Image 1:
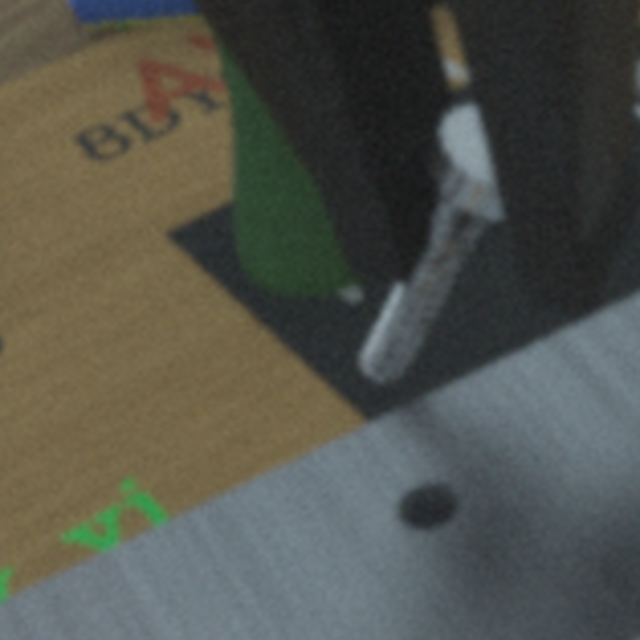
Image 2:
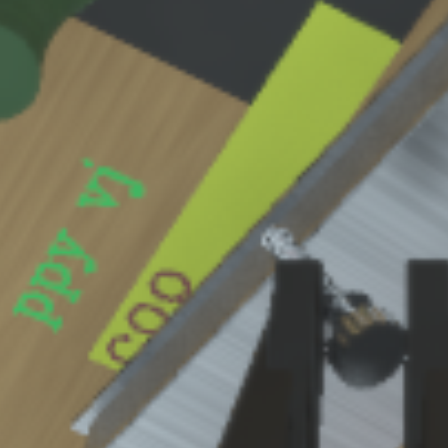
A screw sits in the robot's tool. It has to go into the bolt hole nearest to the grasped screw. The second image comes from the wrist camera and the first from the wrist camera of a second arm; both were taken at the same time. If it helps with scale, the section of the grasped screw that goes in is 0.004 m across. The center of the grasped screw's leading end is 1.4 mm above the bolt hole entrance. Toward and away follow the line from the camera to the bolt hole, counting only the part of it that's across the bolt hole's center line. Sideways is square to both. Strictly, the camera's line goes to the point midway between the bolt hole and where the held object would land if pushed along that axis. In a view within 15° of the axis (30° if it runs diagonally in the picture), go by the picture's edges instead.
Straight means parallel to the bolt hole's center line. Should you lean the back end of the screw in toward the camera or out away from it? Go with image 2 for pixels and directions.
away
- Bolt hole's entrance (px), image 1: (428, 506)
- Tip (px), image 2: (275, 236)
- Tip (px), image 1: (380, 366)
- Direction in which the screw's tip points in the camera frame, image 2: [-0.48, -0.31, 0.82]
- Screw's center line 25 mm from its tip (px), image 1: (475, 187)
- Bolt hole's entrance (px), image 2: (354, 305)
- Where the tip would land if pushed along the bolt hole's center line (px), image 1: (383, 376)
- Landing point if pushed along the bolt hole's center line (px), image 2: (276, 230)

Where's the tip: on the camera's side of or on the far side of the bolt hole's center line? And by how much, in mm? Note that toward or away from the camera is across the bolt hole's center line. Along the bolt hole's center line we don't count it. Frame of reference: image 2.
Camera's side, 12 mm

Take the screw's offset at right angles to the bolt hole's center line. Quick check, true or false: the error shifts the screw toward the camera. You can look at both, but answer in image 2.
True
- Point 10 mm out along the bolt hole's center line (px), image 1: (407, 427)
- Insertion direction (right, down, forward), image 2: [0.00, -0.45, 0.89]

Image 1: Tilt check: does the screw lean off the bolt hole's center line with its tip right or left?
Left

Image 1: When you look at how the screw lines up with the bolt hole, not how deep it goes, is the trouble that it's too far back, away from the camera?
Yes

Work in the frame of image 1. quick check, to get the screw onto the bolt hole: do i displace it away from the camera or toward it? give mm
toward the camera, 17 mm
